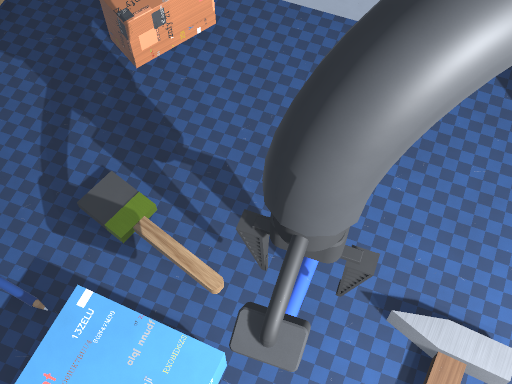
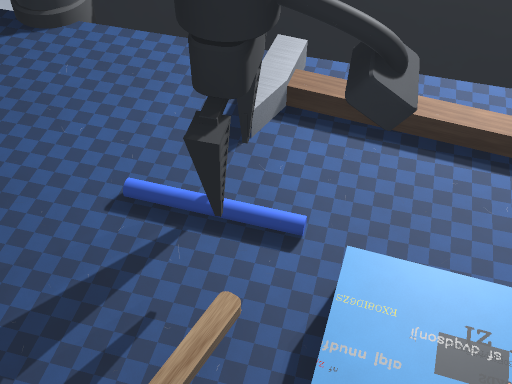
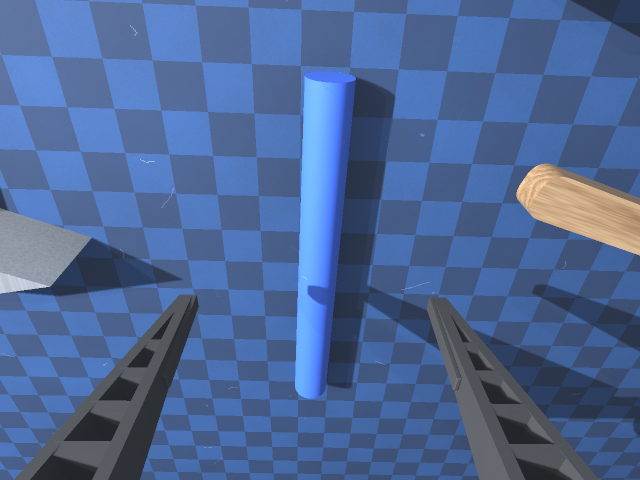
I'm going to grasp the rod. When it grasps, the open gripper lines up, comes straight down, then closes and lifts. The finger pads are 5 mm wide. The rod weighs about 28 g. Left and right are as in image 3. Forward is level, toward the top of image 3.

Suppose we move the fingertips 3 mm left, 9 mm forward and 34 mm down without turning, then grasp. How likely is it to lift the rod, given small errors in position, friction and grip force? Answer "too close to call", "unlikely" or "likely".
too close to call

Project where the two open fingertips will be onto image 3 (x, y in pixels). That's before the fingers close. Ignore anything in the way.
(208, 218) and (402, 221)

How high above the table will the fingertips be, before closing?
13 mm

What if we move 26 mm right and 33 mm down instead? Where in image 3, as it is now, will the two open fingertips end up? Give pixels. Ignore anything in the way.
(288, 241) and (476, 243)

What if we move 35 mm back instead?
(214, 373) and (413, 375)

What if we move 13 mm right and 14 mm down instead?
(246, 272) and (456, 275)

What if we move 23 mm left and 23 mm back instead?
(142, 350) and (352, 352)

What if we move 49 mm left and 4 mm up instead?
(33, 308) and (270, 311)

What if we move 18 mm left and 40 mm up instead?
(77, 418) and (389, 420)

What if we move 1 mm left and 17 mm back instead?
(202, 339) and (416, 341)
